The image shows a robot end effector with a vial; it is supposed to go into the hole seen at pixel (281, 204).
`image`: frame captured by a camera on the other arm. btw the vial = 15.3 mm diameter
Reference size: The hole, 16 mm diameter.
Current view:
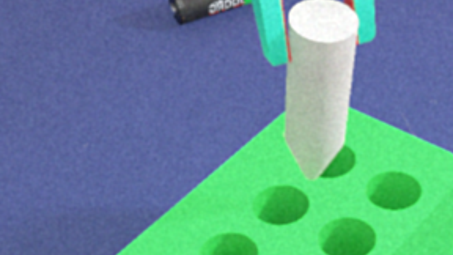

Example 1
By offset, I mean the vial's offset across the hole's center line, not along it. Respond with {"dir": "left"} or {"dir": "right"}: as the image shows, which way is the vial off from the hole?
{"dir": "right"}
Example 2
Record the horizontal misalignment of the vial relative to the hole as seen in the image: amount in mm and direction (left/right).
8.8 mm right
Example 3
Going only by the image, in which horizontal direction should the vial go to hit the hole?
Leftward
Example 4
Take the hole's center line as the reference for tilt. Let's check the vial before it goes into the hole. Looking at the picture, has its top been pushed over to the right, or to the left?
Right
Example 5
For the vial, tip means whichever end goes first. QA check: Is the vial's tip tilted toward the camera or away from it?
The tip is tilted 3.3° away from the camera.
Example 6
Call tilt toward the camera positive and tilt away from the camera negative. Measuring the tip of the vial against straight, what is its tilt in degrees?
-3.3°
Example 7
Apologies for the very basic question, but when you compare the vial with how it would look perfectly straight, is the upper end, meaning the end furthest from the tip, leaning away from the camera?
No
